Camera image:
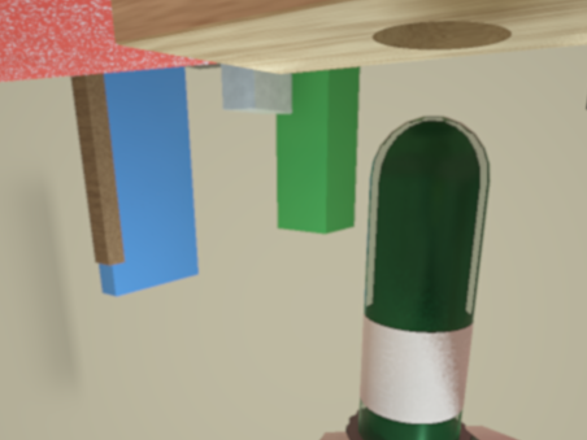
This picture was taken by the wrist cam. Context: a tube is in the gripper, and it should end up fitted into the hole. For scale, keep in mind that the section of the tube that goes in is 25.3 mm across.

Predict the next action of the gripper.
It's lined up and straight, so guide it straight in.
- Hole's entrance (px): [440, 37]
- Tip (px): [433, 116]
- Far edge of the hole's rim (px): [439, 50]
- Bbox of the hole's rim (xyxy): [372, 21, 511, 50]
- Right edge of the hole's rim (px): [511, 36]
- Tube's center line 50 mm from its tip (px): [415, 342]
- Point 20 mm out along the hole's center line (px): [431, 144]
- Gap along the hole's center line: 14.5 mm
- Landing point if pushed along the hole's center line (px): [440, 37]
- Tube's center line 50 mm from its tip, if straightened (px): [415, 342]
